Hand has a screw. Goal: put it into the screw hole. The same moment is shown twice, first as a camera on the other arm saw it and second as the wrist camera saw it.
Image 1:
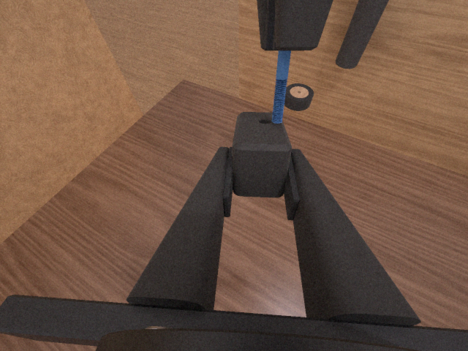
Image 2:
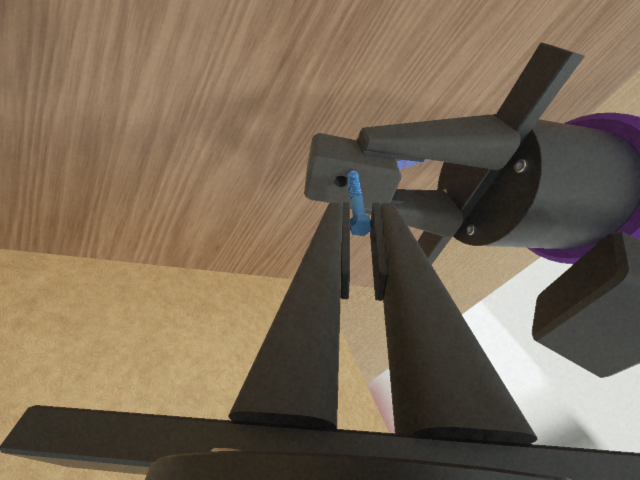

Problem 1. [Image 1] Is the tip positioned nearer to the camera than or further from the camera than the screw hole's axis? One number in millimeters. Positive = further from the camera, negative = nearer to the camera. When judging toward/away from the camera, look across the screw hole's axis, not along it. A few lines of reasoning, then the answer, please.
Image 1: tip at (276, 121), screw hole at (264, 121)
Image 2: tip at (352, 175), screw hole at (340, 181)
Let g be the gap along the axis, d the offset away from image 1's camera, and s the offset to the right in image 1
s ≈ 4.5 mm
In image 1 it looks 0.1 mm out along the axis: 0.94 g + 0.34 d - 0.01 s = 0.1
In image 2 it looks 4.4 mm across the axis (right is positive): -0.92 d + 0.4 s = 4.4
Solving: g = 1.2 mm, d = -2.8 mm
=> -2.8

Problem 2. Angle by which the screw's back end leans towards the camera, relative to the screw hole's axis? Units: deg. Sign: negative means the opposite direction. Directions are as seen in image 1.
1

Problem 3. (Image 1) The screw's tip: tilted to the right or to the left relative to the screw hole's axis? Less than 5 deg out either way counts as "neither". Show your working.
Tip at (276, 121)
20 mm back along its center line: (283, 61)
If it were straight, that would be at (284, 61)
The difference has a component of 0.6 px to the left
At about 3.19 px/mm, that's 0.6 / 3.19 = 0.2 mm
Its back end leans asin(0.2 / 20) = 1° that way, so its tip points to the right
=> neither
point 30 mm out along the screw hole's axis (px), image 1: (273, 27)
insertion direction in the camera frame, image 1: [0.00, 0.82, 0.58]
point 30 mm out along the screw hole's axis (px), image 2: (344, 238)
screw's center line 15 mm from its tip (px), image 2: (356, 200)
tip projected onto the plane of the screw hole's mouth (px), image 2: (352, 173)
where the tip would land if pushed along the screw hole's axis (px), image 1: (276, 124)
